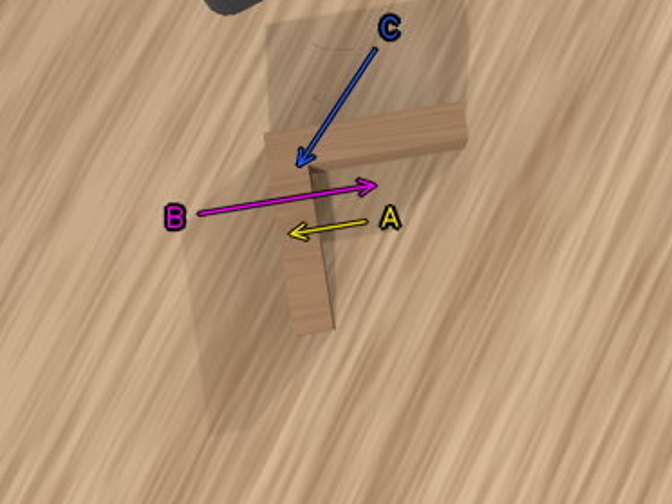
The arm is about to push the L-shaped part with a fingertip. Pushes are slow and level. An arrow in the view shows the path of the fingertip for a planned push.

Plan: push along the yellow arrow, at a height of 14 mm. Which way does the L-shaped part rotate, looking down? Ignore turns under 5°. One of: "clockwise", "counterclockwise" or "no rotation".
clockwise
